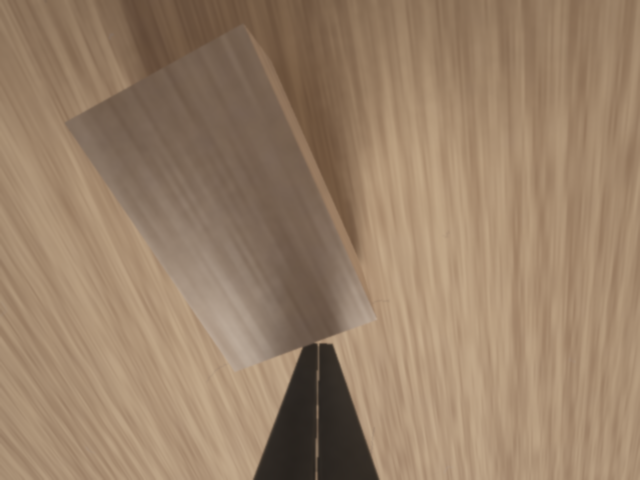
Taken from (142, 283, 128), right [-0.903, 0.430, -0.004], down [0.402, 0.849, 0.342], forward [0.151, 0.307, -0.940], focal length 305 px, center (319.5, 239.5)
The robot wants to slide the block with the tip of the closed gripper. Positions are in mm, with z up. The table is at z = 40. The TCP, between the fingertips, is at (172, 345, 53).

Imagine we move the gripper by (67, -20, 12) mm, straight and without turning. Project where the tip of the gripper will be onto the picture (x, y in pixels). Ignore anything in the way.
(78, 424)

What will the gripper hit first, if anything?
Nothing

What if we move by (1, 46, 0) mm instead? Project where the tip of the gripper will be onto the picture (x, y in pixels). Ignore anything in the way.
(371, 459)

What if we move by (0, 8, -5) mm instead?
(328, 371)

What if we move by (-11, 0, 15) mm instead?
(356, 393)

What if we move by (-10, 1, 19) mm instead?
(354, 409)
